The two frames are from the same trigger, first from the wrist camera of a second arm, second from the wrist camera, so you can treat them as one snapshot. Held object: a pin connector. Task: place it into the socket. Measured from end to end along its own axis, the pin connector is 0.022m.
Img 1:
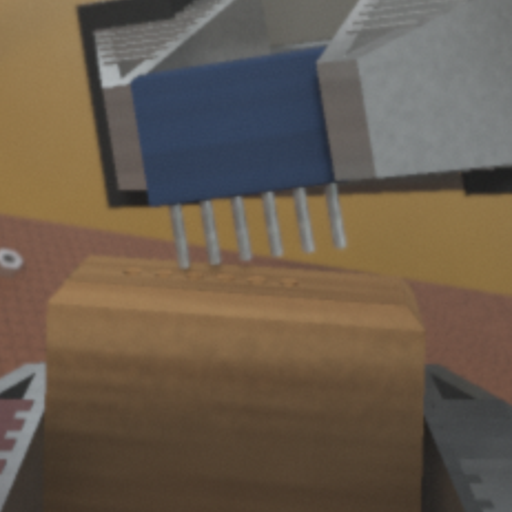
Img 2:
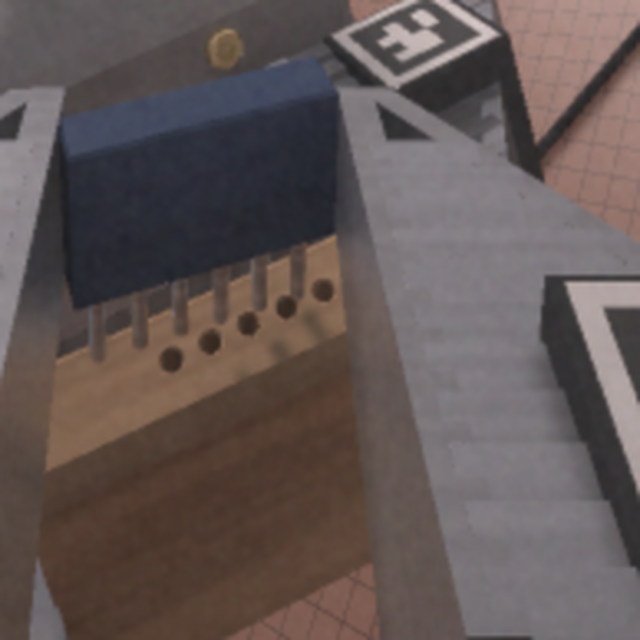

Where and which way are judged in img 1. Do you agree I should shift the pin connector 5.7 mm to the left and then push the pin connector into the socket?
Not yet. Swing the pin connector's rear end 10.8° to the right, pivoting on its leading end. Then make that move, and slide it straight in.

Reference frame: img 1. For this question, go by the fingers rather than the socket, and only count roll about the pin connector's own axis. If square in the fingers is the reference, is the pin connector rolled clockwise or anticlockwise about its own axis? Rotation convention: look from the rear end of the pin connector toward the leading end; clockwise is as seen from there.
anticlockwise
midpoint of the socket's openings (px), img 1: (210, 277)
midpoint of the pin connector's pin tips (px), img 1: (261, 256)
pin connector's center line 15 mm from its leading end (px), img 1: (239, 122)
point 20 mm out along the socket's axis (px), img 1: (214, 98)
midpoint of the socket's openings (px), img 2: (267, 315)
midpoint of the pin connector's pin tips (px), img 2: (200, 323)
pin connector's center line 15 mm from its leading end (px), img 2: (199, 175)
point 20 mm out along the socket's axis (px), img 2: (227, 136)
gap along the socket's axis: 2.7 mm
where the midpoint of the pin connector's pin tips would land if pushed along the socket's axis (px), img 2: (206, 345)
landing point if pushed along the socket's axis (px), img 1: (260, 280)
